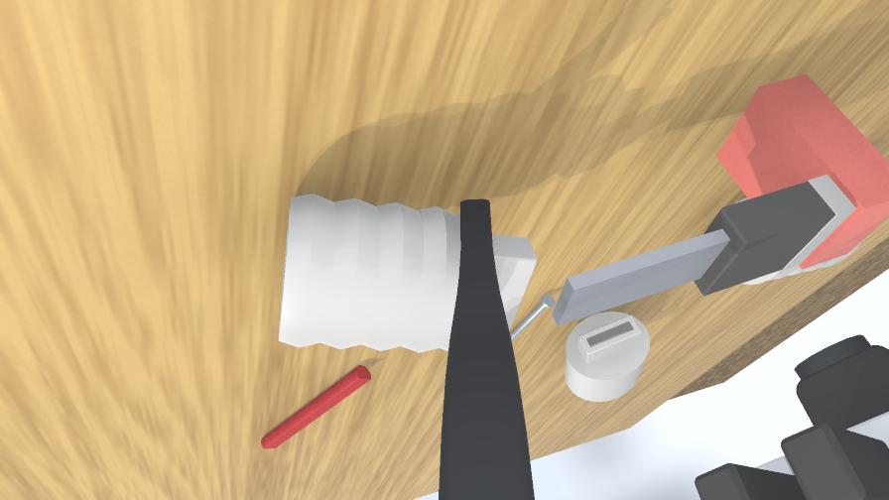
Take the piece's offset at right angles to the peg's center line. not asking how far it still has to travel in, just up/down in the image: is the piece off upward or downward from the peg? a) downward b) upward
b
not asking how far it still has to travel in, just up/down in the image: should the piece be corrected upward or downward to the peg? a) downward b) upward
a
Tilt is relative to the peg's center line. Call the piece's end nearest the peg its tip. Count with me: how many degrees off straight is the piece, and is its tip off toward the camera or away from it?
6 degrees, away from the camera.
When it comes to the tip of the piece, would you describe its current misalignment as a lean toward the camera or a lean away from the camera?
Away
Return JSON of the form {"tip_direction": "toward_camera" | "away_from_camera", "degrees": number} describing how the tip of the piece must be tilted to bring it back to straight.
{"tip_direction": "toward_camera", "degrees": 6}
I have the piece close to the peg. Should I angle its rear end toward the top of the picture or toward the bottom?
Bottom
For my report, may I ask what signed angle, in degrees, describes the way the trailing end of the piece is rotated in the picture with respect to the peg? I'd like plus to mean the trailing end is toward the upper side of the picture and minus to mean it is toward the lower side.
+20°
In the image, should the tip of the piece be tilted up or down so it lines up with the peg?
up
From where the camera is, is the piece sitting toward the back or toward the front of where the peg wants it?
back
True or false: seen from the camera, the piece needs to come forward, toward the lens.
True
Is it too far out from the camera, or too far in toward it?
Too far out from the camera, 3.0 mm.
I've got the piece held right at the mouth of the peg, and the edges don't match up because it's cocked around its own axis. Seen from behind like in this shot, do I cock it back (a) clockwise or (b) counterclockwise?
a
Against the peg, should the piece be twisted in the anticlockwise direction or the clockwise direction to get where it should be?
clockwise
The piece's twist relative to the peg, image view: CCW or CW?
CCW
